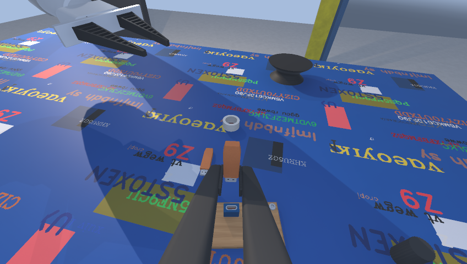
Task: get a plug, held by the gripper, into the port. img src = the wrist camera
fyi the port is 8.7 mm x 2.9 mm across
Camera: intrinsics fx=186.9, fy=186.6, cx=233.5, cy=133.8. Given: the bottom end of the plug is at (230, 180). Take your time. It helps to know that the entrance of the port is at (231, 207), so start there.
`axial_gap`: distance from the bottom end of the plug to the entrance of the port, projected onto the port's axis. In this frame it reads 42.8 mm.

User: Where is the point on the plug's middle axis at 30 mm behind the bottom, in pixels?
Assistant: (231, 153)
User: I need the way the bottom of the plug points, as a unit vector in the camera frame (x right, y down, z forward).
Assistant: [-0.04, 0.74, 0.68]
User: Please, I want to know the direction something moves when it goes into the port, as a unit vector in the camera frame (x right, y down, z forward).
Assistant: [-0.04, 0.73, 0.69]
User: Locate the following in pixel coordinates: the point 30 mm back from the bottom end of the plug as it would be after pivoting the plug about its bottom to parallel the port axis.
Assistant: (231, 153)
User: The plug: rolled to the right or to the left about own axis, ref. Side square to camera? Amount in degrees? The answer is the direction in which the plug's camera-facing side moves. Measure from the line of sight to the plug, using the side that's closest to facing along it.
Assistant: 0°
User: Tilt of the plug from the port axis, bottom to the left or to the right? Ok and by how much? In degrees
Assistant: 0°
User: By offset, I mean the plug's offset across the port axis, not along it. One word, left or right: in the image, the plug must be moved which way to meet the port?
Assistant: right
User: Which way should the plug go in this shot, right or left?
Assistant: It should go right.
